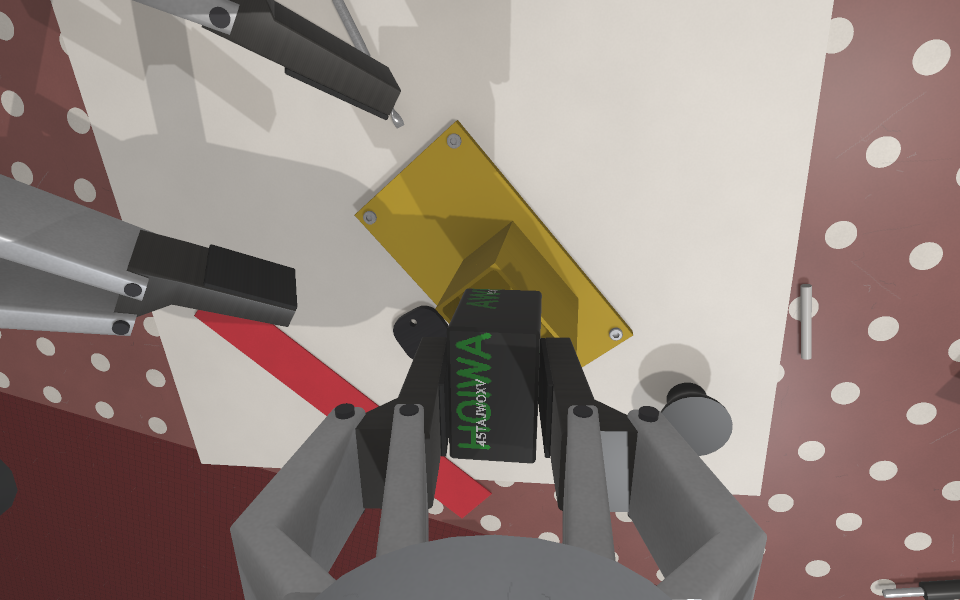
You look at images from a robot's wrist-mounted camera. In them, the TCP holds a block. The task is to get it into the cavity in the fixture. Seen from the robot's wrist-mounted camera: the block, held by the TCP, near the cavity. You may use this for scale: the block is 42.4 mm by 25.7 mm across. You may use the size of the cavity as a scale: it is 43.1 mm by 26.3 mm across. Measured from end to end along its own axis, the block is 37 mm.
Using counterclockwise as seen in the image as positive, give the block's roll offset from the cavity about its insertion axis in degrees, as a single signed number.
-40
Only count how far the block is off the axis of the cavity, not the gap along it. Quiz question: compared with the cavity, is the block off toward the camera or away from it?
Toward it
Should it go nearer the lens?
No
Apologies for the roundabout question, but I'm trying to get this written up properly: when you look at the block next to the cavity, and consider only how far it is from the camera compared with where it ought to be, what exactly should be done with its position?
Move it farther from the camera
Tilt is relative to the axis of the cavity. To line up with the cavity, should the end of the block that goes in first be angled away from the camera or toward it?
toward
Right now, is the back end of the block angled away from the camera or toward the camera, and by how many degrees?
Toward the camera, 6 degrees
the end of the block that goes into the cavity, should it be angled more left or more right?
right
